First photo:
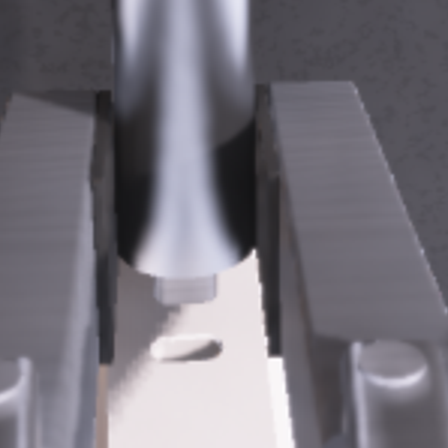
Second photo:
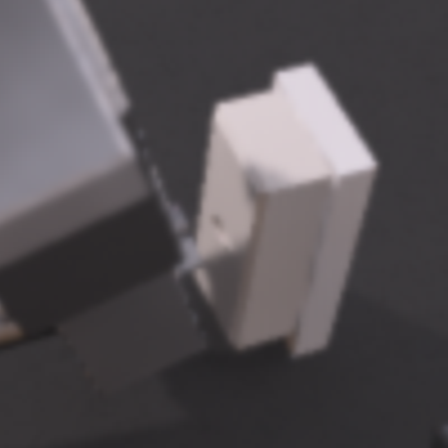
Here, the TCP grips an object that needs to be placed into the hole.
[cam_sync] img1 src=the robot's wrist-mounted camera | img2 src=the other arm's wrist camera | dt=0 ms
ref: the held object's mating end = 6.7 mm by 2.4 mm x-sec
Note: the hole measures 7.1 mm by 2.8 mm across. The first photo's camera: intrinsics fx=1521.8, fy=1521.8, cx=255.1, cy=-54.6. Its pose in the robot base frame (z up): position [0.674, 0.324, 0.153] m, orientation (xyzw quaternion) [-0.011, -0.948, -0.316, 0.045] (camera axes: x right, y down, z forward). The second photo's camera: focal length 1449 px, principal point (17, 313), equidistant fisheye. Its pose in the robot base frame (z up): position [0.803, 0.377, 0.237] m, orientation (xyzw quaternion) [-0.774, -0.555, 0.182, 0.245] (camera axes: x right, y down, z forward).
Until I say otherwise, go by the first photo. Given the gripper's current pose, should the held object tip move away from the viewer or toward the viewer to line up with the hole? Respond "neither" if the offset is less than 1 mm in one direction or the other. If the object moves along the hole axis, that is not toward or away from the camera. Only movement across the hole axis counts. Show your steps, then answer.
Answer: The first photo: tip at (186, 296), hole at (186, 348)
The second photo: tip at (196, 251), hole at (222, 233)
Let g be the gap along the axis, d the offset away from the first photo's camera, and s the offset to the right in the first photo
s ≈ 0.2 mm
In the first photo it looks 5.3 mm out along the axis: 0.62 g + 0.78 d = 5.3
In the second photo it looks 5.0 mm out along the axis: 0.95 g + 0.27 d + 0.18 s = 5.0
Solving: g = 4.3 mm, d = 3.4 mm
Answer: toward
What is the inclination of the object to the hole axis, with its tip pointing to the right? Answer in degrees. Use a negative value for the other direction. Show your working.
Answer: Tip at (186, 296)
30 mm back along its center line: (184, 71)
If it were straight, that would be at (180, 86)
The difference has a component of 4.6 px to the right
At about 10.53 px/mm, that's 4.6 / 10.53 = 0.4 mm
Its back end leans asin(0.4 / 30) = 1° that way, so its tip points to the left
Answer: -1
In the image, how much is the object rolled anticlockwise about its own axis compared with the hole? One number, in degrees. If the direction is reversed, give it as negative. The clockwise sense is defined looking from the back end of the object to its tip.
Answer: 1
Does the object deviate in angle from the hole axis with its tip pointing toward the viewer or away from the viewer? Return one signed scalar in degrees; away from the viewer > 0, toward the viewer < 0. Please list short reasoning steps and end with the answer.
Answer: Tip at (186, 296)
30 mm back along its center line: (184, 71)
If it were straight, that would be at (180, 86)
The difference has a component of 15.2 px away from the viewer
At about 7.04 px/mm, that's 15.2 / 7.04 = 2.2 mm
Its back end leans asin(2.2 / 30) = 4° that way, so its tip points toward the viewer
Answer: -4
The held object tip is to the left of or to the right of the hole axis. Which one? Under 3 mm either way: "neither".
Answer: neither
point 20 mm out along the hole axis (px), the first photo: (182, 217)
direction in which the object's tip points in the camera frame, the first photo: [-0.02, 0.84, 0.54]
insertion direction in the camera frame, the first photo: [-0.01, 0.80, 0.60]
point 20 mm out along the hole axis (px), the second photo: (110, 264)
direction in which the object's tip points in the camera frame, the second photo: [0.95, -0.29, 0.11]
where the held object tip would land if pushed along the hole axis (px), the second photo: (219, 245)
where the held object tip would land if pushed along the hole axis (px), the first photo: (187, 322)
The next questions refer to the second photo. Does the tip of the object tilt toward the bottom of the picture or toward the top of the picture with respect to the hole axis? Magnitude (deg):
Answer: 2° up
